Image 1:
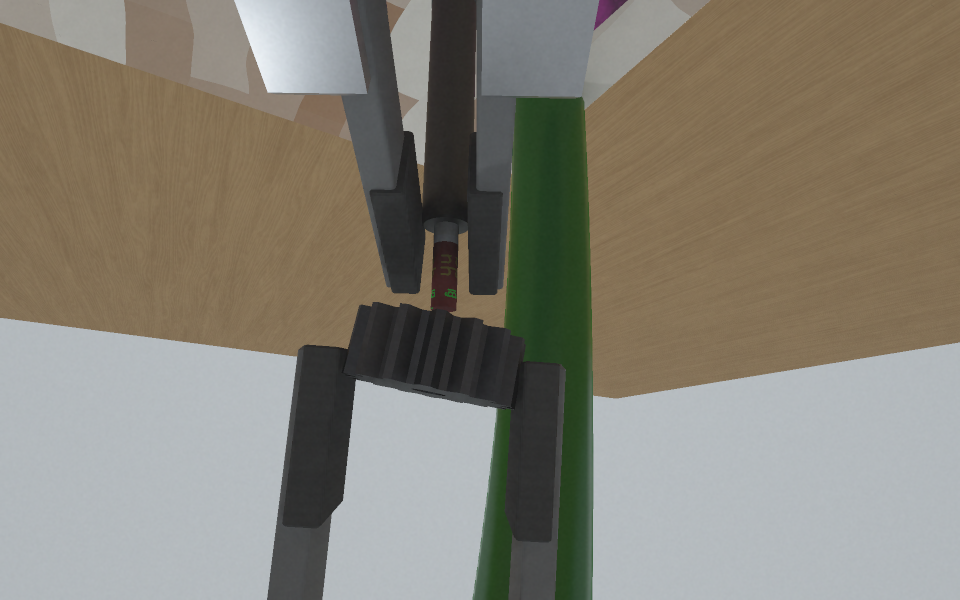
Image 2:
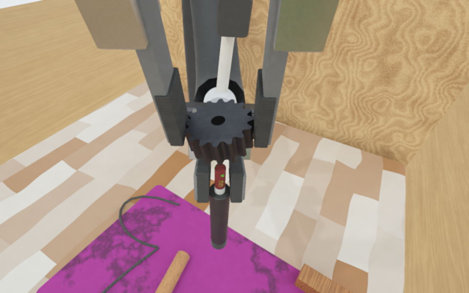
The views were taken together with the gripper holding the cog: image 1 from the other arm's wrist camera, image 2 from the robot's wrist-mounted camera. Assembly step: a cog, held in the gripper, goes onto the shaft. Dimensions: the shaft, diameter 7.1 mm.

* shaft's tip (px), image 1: x=443, y=309
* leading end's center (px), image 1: x=442, y=328
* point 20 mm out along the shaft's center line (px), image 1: x=440, y=382
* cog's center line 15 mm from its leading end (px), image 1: x=429, y=389
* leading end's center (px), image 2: x=222, y=139
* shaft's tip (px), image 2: x=220, y=167
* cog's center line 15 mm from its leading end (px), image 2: x=218, y=121
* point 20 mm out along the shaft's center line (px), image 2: x=220, y=145
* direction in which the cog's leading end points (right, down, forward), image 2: [0.12, 0.67, 0.73]
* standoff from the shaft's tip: 8.5 mm
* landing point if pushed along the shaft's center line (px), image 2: x=222, y=148
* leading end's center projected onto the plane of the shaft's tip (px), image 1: x=443, y=294
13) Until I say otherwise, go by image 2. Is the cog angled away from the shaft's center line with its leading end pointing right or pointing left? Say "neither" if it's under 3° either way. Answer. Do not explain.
right
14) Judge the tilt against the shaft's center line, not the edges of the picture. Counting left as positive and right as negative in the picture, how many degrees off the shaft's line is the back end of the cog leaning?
10°
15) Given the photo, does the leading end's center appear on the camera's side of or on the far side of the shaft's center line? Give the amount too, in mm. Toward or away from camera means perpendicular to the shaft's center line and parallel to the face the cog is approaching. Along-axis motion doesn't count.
far side, 15.8 mm
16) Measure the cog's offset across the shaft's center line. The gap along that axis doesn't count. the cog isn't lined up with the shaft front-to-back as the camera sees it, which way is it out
back, away from the camera
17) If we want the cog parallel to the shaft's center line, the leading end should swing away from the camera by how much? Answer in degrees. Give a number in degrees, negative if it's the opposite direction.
0
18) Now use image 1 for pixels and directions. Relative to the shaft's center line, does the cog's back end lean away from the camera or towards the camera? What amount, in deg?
away, 1°
